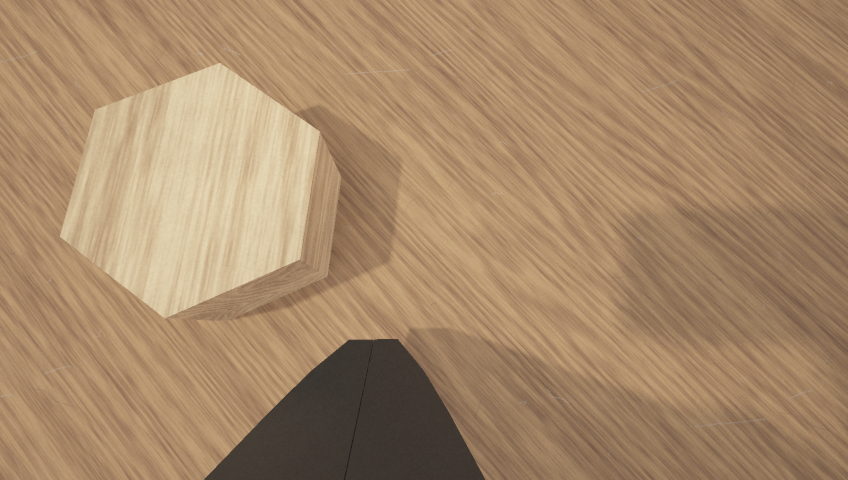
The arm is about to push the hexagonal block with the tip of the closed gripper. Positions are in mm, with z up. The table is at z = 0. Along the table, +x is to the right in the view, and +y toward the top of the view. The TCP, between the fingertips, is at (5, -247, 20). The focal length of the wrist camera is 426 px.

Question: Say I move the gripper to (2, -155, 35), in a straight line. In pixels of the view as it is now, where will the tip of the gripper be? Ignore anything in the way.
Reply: (368, 7)

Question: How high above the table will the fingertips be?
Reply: 35 mm

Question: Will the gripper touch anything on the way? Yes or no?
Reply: No
